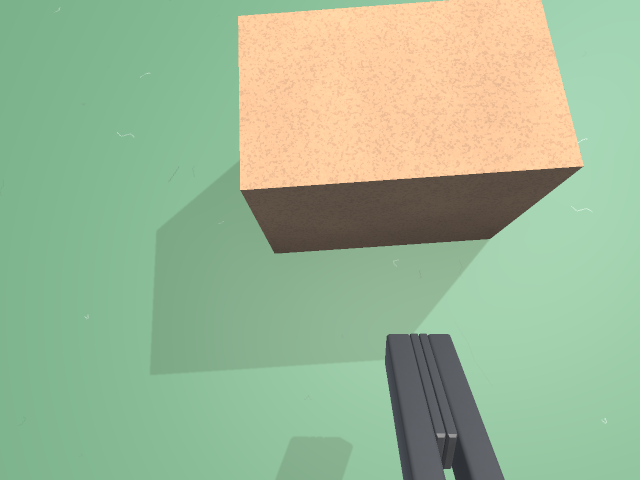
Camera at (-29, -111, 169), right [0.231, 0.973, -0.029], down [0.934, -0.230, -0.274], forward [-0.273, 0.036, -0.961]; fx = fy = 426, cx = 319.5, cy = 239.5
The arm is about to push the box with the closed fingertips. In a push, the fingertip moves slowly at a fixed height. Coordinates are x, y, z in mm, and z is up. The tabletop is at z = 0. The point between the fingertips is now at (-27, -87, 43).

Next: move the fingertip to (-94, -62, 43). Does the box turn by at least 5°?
Yes
